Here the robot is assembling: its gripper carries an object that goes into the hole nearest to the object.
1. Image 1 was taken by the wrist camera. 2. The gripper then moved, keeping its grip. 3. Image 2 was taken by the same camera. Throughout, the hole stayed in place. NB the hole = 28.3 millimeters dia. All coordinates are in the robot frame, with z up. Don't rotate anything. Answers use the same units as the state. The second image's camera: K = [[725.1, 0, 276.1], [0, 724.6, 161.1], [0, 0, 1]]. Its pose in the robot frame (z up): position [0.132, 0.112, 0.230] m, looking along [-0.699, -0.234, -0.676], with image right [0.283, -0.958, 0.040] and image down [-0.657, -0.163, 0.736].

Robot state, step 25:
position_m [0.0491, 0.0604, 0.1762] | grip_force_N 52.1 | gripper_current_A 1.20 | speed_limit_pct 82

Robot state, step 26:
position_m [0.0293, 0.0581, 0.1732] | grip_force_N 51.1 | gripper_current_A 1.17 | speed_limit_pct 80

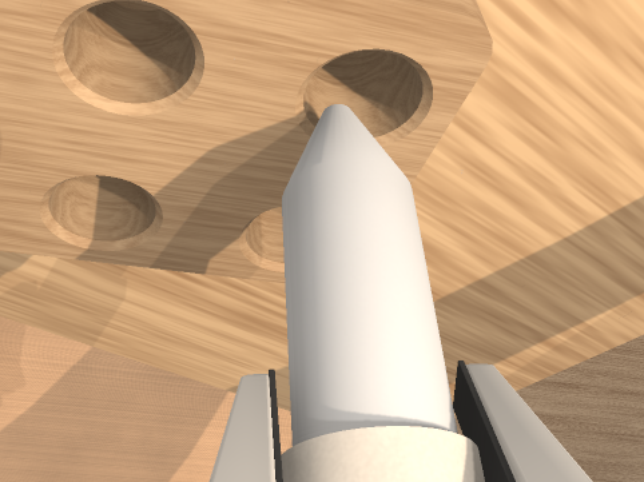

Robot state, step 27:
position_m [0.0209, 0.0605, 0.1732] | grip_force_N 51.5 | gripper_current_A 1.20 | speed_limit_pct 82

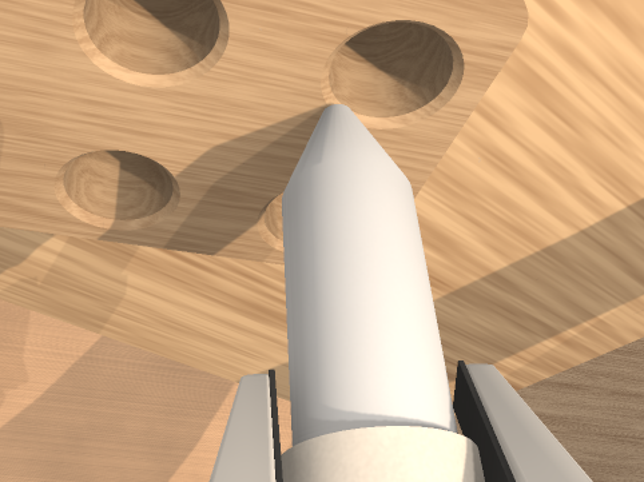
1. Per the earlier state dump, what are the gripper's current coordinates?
[0.0209, 0.0605, 0.1732]

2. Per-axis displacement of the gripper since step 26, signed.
[-0.0084, 0.0024, 0.0000]
